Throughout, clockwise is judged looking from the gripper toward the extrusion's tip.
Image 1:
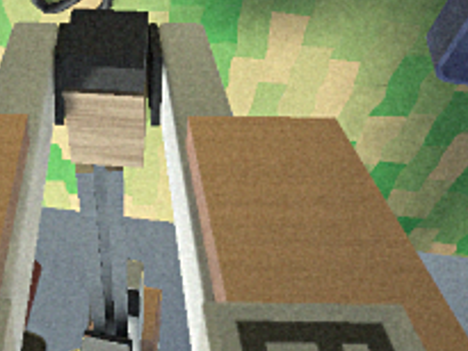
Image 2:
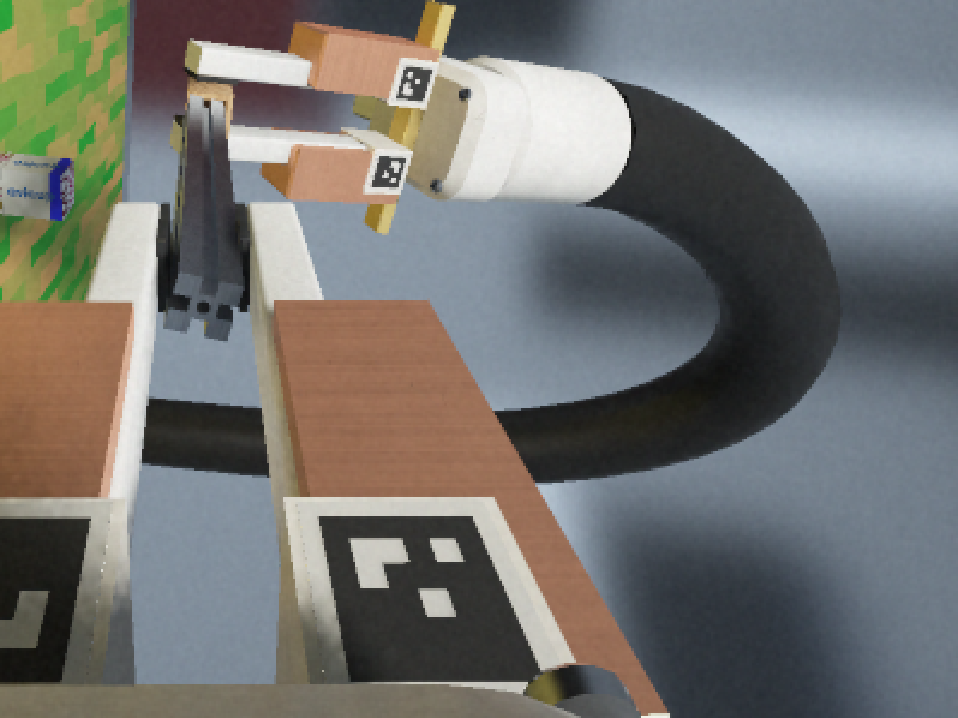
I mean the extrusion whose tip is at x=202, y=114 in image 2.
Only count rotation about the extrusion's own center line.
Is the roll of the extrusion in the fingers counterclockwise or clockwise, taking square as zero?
clockwise
